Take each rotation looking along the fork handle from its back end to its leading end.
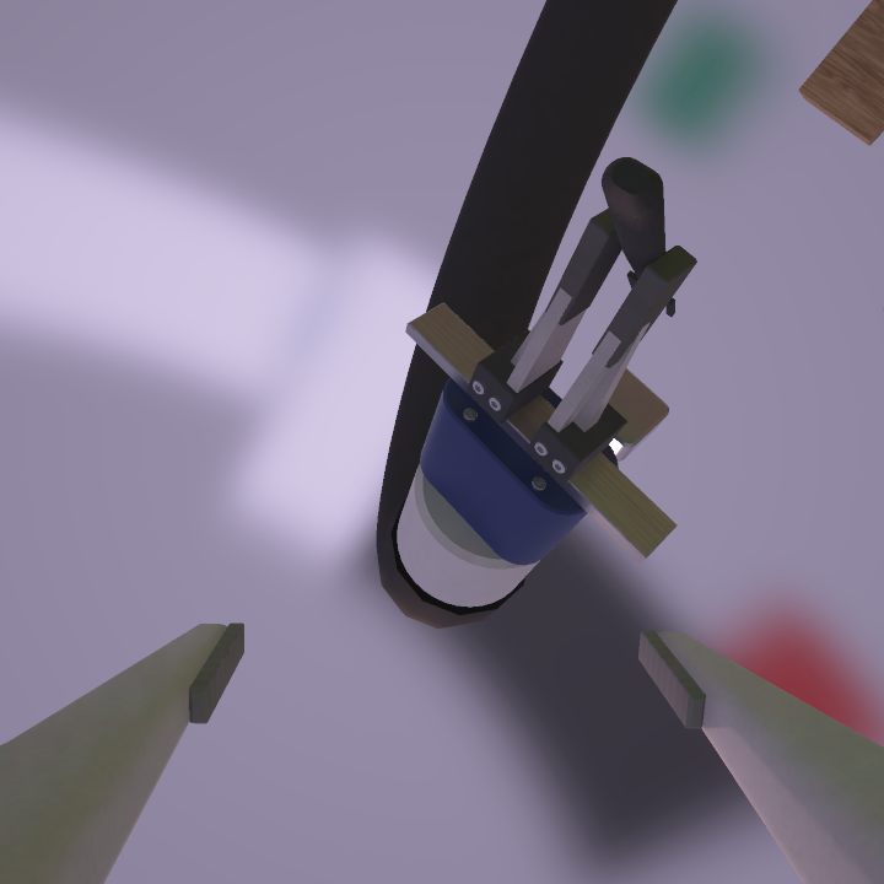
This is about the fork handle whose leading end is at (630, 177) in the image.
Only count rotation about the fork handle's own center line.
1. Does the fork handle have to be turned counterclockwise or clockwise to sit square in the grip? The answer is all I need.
Counterclockwise
